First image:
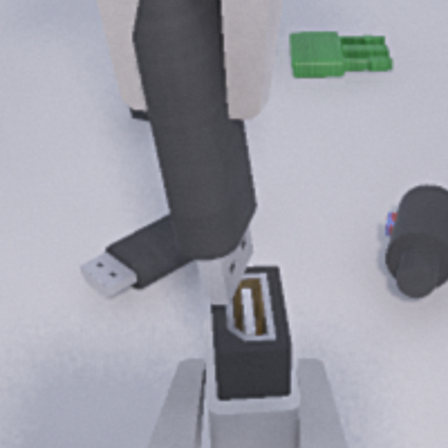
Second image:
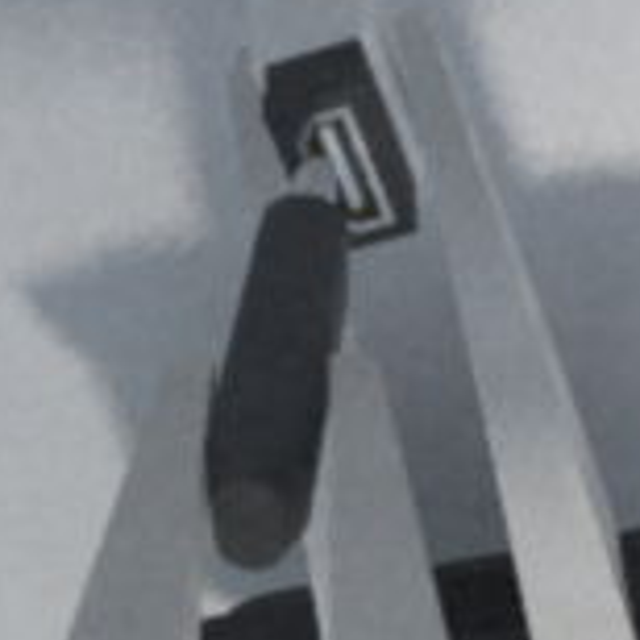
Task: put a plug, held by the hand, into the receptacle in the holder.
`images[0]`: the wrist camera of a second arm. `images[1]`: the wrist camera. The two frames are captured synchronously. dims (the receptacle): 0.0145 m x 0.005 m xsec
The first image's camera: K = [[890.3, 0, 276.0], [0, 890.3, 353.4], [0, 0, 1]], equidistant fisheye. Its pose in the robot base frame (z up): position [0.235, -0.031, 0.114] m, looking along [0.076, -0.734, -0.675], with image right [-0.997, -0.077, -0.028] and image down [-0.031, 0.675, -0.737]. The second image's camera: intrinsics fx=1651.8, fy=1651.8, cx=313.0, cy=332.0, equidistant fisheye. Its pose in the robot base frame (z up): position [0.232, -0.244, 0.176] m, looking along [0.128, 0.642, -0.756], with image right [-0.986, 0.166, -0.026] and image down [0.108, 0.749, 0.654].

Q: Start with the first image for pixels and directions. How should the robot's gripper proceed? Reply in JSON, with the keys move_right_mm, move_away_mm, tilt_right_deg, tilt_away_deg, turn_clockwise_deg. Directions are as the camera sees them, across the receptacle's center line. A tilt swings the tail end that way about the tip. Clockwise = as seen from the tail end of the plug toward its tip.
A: {"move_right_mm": 3.0, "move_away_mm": 0.0, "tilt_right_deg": 7, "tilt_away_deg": -2, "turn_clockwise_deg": -20}
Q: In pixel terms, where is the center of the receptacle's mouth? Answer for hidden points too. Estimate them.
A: [248, 306]
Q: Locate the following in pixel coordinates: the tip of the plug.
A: [228, 277]
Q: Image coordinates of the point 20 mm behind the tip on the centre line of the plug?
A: [206, 163]
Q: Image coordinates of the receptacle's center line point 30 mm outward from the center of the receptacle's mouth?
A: [245, 137]
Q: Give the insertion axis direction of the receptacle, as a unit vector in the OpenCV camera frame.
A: [-0.01, 0.74, 0.67]
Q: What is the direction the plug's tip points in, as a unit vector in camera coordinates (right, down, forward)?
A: [0.12, 0.76, 0.64]
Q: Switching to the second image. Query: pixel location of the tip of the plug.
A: [316, 209]
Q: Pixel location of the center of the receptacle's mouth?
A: [342, 173]
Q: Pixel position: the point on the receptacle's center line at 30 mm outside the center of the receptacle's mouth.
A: [347, 348]
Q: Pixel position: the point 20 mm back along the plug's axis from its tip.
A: [291, 325]
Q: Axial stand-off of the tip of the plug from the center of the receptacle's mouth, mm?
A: 6 mm
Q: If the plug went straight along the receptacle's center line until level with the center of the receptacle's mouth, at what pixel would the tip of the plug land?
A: [316, 179]
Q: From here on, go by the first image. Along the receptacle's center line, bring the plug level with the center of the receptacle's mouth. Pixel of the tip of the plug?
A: [229, 306]
